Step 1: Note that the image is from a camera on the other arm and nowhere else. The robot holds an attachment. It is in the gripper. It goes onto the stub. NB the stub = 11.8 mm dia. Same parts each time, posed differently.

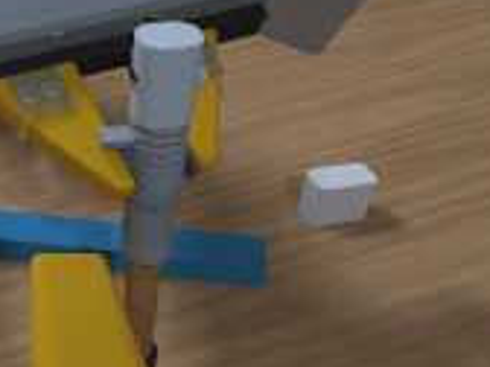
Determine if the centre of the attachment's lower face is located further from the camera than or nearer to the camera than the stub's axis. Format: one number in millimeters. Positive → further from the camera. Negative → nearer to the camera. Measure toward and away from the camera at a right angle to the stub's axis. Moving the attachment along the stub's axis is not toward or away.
0
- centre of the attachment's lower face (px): (146, 248)
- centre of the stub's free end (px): (145, 255)

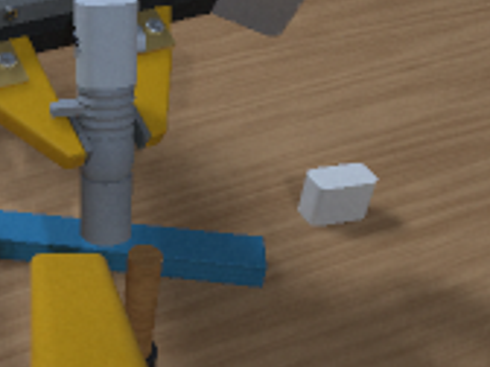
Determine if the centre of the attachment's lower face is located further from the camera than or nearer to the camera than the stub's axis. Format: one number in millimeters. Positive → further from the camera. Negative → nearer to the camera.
+2
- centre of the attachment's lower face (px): (105, 234)
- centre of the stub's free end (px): (145, 255)

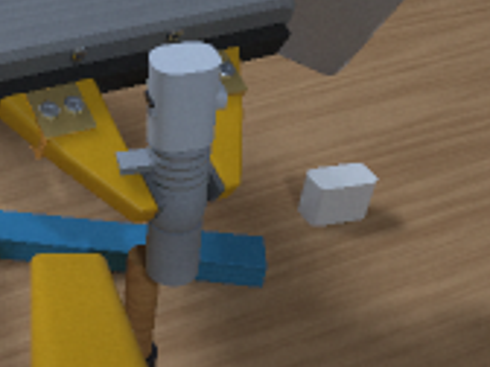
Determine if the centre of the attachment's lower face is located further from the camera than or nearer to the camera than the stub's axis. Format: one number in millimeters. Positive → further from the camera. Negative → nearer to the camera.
-7
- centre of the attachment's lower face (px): (171, 268)
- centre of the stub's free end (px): (145, 255)

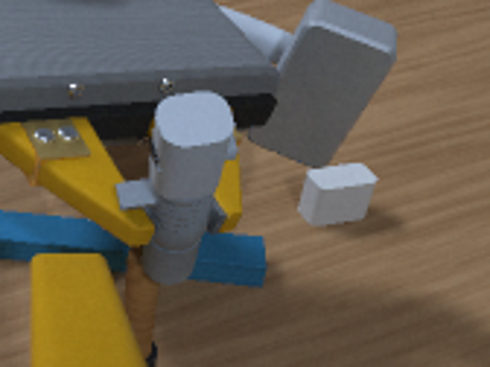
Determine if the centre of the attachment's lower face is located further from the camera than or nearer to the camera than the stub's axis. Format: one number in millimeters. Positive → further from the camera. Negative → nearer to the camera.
-5
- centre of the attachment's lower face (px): (167, 261)
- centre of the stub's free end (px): (145, 255)

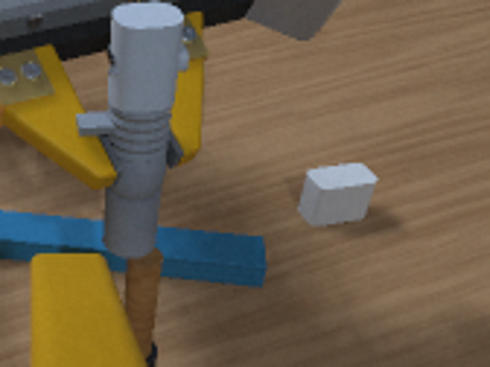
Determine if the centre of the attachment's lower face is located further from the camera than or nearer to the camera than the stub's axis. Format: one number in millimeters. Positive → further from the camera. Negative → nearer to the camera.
-7
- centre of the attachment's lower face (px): (129, 241)
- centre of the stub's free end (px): (145, 255)
